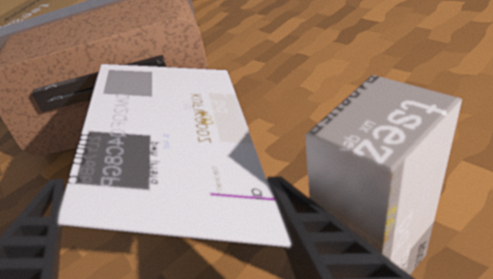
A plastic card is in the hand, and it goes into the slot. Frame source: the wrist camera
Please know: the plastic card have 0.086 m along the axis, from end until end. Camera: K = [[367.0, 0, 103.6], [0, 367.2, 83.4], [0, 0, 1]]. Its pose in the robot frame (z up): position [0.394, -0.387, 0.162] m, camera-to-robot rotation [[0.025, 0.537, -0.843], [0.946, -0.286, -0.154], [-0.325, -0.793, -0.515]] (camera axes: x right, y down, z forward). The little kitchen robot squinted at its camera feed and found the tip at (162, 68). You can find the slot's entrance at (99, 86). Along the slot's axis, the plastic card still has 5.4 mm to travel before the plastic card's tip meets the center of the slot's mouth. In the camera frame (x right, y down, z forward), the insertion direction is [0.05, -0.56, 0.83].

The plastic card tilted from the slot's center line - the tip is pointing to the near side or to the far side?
Far side
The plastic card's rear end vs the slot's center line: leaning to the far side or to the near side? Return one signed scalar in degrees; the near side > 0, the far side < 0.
5
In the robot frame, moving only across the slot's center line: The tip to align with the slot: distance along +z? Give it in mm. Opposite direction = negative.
-4.4
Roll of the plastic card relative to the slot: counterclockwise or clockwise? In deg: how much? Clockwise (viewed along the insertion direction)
18 deg clockwise
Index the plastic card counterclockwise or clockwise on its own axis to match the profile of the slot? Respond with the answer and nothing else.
Counterclockwise
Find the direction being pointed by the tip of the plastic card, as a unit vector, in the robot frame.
[-0.99, 0.12, -0.09]
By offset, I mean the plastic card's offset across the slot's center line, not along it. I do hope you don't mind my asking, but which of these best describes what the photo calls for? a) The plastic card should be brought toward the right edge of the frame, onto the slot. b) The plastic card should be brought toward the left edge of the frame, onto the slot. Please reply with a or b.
b
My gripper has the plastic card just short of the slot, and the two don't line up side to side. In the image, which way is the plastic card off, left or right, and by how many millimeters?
Right, 29.1 mm
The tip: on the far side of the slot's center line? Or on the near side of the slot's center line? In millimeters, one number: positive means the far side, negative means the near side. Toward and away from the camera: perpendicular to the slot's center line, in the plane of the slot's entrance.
-12.8
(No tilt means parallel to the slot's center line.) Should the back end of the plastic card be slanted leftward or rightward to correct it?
It should be slanted rightward.
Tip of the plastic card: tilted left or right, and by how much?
Right by 4°
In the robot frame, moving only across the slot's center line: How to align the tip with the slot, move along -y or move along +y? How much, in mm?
31.4 mm -y
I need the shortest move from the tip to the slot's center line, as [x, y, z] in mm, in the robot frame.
[-2.4, -31.4, -4.4]
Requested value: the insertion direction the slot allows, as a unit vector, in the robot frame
[-1.00, 0.08, 0.00]
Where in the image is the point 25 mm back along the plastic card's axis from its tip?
(164, 98)
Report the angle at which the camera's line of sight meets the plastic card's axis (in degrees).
27
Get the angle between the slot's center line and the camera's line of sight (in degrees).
35
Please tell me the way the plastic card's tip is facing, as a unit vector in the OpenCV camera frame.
[0.12, -0.49, 0.86]
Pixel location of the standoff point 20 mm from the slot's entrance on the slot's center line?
(96, 113)
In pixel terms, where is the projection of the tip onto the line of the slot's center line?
(98, 93)
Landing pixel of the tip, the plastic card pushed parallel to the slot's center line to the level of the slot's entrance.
(161, 62)
